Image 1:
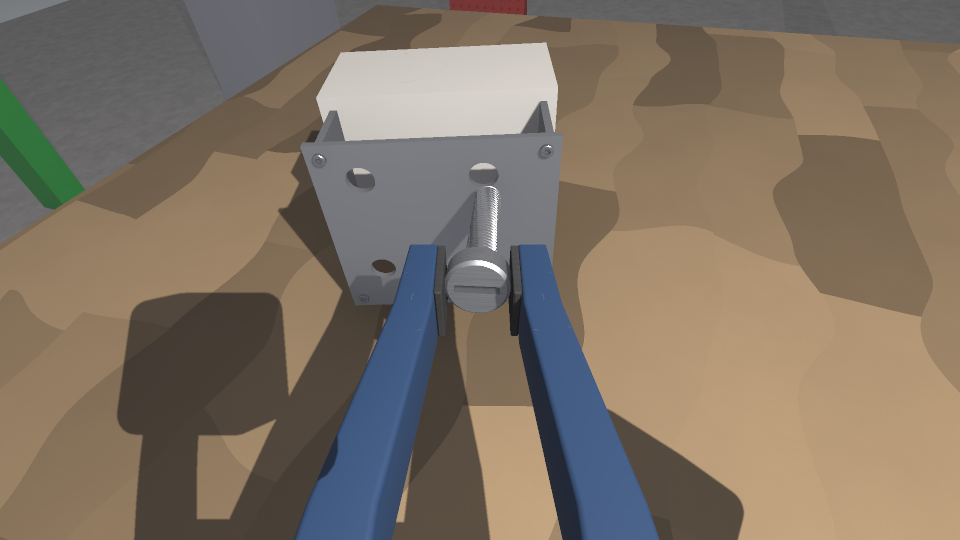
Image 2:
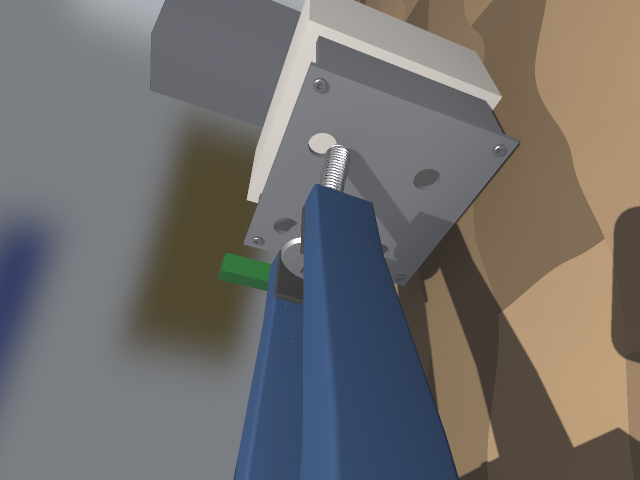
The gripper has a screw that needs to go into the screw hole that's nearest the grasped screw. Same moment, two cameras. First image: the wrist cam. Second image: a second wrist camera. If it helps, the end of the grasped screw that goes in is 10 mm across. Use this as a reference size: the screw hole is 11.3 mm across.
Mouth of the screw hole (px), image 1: [483, 175]
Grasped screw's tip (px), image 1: [487, 196]
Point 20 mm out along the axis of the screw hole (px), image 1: [483, 208]
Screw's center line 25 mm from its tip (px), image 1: [483, 230]
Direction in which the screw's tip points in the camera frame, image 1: [0.07, -0.58, 0.81]
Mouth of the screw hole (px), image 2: [322, 145]
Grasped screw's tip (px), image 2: [338, 154]
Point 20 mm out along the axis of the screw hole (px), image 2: [322, 176]
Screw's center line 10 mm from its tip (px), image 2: [334, 169]
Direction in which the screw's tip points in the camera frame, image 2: [0.17, -0.69, 0.70]
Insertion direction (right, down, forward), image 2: [0.00, -0.70, 0.71]
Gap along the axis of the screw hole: 5.0 mm
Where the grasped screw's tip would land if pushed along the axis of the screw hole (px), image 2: [338, 147]
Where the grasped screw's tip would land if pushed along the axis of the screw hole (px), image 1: [487, 189]
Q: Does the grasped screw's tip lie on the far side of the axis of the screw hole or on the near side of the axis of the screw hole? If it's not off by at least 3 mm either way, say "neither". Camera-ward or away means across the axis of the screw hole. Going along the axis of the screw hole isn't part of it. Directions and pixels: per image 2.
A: neither
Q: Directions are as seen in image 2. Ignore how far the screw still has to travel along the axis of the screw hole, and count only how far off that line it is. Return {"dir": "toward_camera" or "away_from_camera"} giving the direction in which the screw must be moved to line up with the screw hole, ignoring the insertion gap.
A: {"dir": "toward_camera"}
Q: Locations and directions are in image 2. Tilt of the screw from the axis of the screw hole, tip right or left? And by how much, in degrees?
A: 10 deg right
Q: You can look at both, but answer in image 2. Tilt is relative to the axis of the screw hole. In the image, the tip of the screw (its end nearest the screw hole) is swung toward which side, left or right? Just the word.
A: right
